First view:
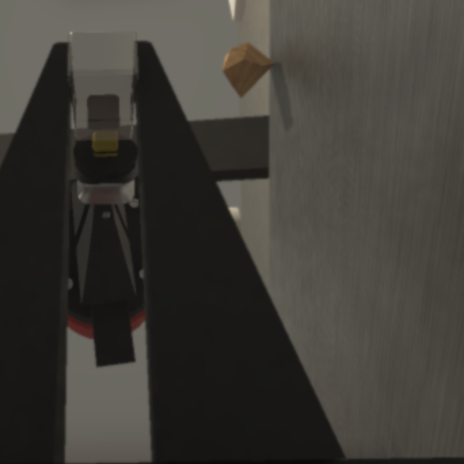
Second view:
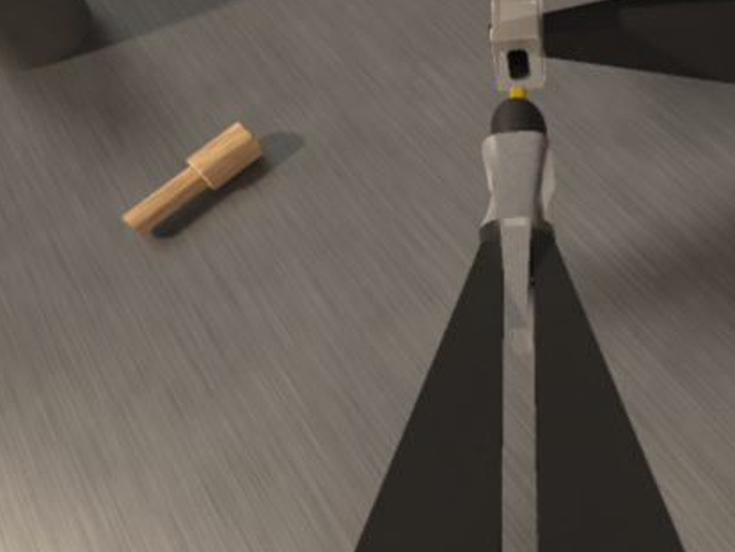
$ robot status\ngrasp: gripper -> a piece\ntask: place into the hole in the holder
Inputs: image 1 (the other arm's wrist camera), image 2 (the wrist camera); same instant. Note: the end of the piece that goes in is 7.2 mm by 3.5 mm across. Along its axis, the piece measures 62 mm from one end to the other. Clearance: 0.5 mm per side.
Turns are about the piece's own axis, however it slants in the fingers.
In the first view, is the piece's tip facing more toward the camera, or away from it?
toward

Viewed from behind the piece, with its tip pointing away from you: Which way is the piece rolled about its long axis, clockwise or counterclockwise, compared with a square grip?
counterclockwise
